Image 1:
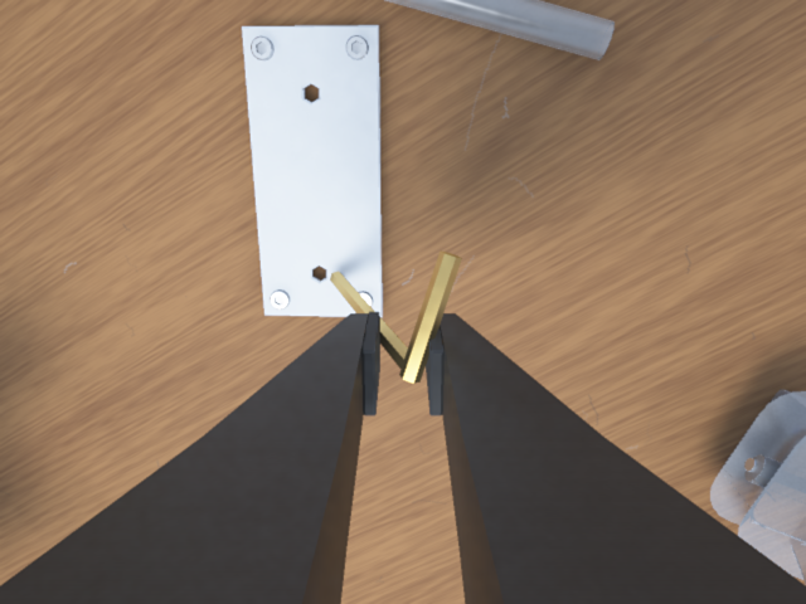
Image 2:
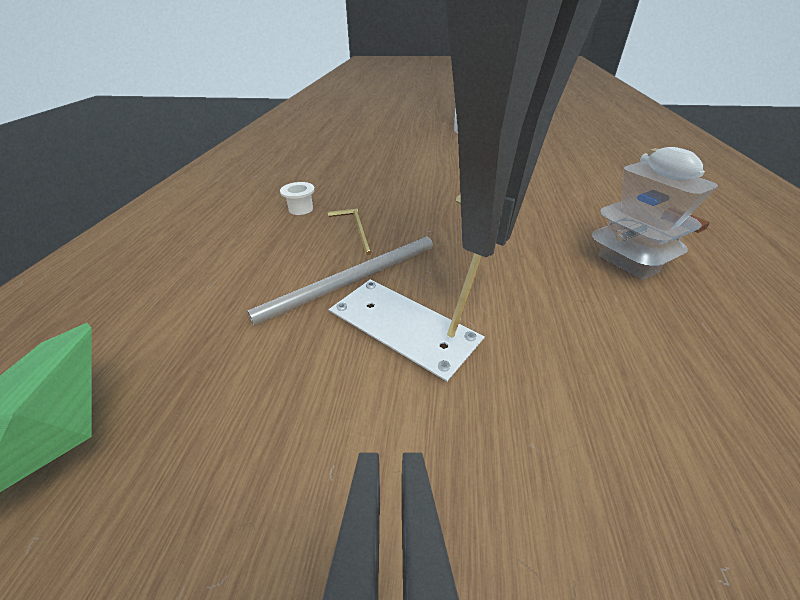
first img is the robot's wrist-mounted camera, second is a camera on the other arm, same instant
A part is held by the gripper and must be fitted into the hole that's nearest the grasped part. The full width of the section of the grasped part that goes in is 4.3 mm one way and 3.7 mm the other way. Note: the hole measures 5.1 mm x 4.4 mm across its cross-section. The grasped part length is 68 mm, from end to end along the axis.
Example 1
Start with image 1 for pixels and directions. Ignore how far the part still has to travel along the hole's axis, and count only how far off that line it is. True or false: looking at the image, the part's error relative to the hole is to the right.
True
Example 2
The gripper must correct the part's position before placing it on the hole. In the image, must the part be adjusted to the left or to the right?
To the left
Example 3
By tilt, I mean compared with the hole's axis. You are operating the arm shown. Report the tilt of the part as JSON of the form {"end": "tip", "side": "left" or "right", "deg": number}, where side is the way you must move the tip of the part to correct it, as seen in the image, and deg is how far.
{"end": "tip", "side": "right", "deg": 23}
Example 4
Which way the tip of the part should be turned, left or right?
It should be turned to the right.
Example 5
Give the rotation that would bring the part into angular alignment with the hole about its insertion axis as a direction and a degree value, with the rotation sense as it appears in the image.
anticlockwise 18 deg
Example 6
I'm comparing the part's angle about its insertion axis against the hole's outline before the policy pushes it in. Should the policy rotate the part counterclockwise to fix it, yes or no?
Yes.
